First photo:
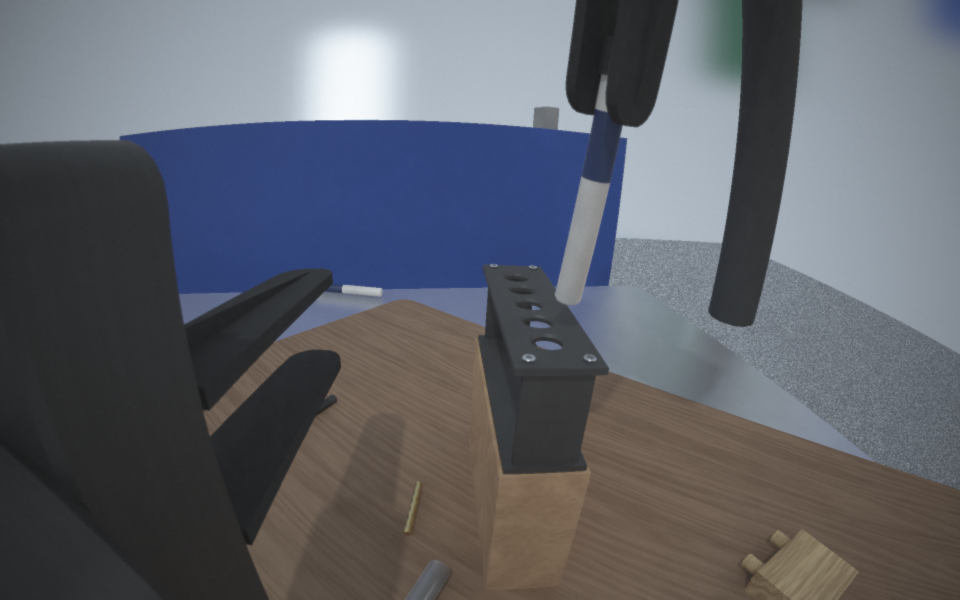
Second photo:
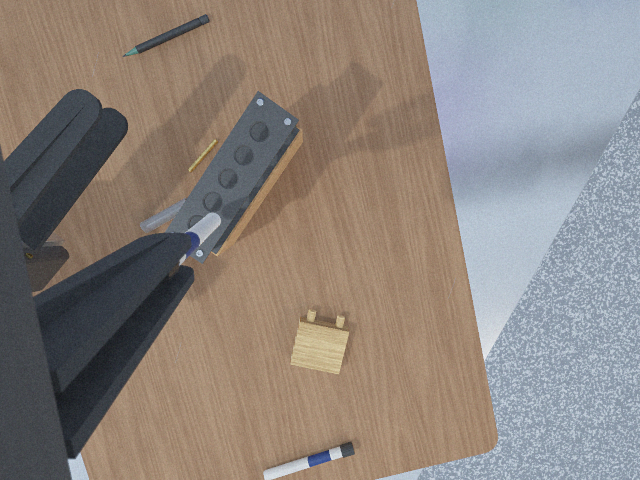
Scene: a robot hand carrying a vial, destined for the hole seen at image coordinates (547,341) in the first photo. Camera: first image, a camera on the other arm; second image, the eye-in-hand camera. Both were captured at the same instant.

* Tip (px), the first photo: (567, 299)
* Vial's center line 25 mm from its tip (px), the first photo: (582, 239)
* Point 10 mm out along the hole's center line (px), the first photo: (551, 316)
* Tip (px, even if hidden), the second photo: (213, 220)
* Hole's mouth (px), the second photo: (197, 225)
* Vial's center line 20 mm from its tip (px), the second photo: (205, 227)
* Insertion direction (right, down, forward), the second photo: [-0.04, -0.12, 0.99]
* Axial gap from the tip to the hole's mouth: 12.7 mm
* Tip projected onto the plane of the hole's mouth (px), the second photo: (217, 218)
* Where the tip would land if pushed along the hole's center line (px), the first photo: (563, 329)
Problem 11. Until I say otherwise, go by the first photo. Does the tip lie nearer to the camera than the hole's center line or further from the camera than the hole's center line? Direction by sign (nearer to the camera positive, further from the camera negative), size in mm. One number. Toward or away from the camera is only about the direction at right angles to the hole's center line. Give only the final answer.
-13.3
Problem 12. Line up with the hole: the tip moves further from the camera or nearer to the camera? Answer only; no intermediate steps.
Nearer
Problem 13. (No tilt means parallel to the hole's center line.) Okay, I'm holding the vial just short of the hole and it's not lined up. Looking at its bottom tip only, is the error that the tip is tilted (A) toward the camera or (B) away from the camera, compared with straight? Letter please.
B
